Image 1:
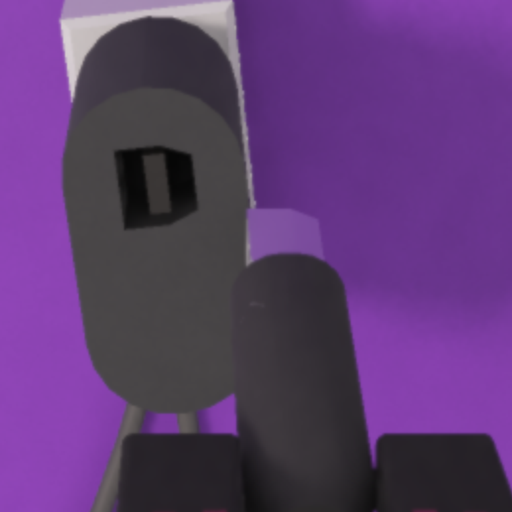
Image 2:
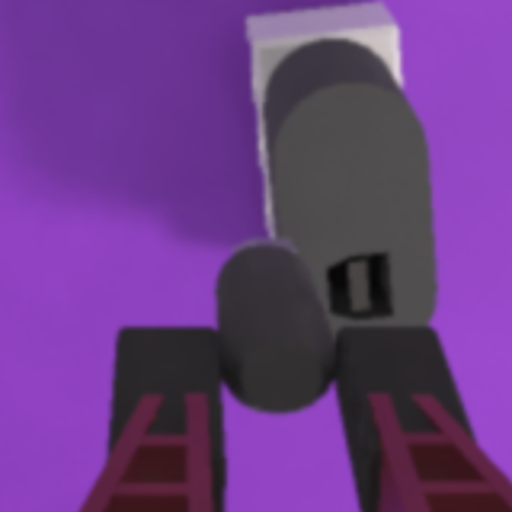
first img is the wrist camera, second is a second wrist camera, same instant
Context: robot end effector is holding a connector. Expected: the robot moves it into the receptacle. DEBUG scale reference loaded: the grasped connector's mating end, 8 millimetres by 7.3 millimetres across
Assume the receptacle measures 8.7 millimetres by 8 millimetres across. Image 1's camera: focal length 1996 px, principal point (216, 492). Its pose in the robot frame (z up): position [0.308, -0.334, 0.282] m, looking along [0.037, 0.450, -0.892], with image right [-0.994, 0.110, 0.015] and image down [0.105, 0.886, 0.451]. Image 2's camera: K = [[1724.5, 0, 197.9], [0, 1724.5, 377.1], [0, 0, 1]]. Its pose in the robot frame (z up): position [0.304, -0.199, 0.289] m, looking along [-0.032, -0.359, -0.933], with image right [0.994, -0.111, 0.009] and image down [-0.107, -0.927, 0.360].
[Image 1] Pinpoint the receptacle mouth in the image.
(157, 186)

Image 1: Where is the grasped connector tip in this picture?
(281, 242)

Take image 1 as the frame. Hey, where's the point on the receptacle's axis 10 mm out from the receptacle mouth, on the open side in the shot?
(155, 218)

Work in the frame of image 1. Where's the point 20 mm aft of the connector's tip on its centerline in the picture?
(291, 338)

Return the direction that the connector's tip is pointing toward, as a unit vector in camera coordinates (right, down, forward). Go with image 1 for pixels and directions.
[-0.02, -0.55, 0.83]

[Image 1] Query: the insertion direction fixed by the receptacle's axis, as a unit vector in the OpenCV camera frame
[-0.01, -0.45, 0.89]

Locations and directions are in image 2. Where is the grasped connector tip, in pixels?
(260, 269)

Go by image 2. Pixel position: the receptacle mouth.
(359, 287)

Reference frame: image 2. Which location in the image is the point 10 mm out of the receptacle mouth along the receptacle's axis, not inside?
(367, 313)

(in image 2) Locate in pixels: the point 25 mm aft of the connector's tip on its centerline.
(268, 312)

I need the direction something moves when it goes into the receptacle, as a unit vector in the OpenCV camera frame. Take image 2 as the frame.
[-0.01, -0.36, 0.93]

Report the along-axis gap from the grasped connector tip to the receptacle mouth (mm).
6

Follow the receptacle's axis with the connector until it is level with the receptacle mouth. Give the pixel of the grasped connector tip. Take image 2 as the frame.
(258, 256)

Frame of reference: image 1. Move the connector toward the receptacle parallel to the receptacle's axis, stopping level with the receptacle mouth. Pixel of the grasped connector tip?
(279, 224)

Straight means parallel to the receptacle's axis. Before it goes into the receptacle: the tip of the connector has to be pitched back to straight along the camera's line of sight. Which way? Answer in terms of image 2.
Toward the lens

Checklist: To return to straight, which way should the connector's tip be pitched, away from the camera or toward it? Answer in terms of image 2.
The tip should be pitched 7° toward the camera.

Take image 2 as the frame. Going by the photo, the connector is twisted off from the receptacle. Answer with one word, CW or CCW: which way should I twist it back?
CCW

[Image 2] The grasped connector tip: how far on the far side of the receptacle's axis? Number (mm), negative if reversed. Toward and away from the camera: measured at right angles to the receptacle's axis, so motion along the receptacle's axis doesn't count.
-7

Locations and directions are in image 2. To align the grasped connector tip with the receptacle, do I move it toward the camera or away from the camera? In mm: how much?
7 mm away

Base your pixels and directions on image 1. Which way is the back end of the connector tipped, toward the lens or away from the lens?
Away from the lens

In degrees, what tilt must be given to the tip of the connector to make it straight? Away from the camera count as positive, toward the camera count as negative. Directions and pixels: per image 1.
+7°
